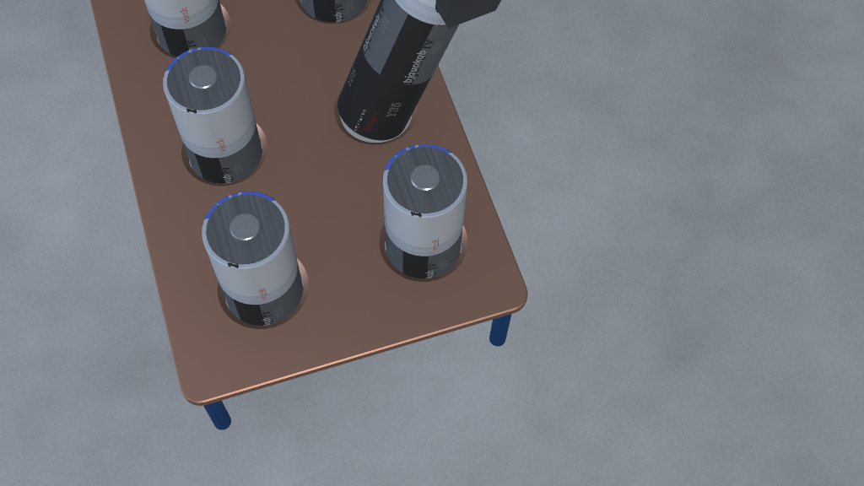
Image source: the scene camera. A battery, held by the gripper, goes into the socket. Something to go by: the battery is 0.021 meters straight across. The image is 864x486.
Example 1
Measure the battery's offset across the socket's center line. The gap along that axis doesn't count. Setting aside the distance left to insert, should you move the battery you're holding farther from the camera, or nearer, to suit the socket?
Farther

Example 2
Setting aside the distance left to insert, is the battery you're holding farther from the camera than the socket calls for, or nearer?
Nearer

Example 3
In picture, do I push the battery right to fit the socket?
Yes

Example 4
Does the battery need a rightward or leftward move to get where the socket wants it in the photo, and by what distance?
Rightward, 1.2 mm

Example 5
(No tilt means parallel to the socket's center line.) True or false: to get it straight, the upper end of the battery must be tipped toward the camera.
True

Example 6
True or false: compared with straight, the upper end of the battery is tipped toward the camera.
False

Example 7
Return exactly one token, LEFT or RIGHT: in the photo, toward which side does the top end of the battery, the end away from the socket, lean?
RIGHT

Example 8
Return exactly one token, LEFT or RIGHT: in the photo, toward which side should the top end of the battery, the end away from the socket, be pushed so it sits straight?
LEFT
